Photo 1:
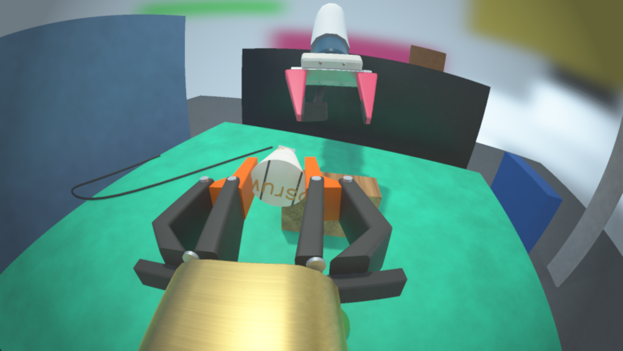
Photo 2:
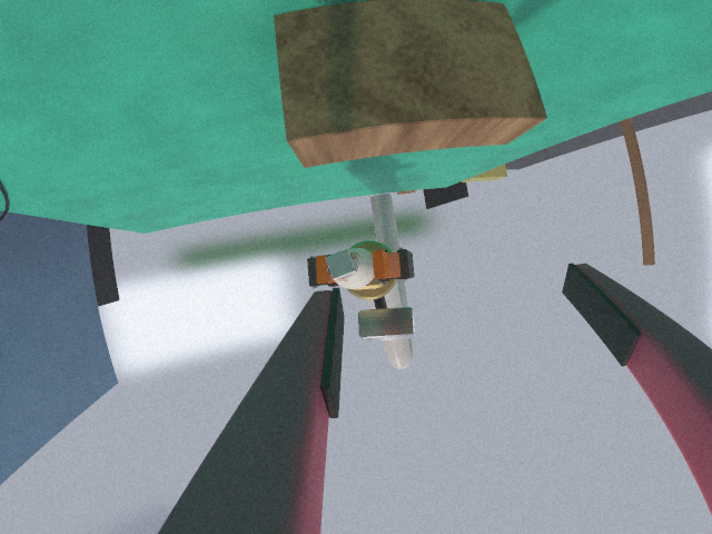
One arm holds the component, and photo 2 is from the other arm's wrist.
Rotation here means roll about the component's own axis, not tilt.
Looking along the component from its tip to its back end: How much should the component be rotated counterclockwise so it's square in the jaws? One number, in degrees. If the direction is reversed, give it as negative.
-16

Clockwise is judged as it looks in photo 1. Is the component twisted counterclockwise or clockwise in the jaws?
clockwise

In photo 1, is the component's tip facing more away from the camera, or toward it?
away

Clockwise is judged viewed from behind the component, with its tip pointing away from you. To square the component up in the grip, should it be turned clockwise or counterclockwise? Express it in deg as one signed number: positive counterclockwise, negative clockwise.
+16

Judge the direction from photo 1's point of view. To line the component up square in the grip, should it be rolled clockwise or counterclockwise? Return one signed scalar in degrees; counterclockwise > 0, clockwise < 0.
+16
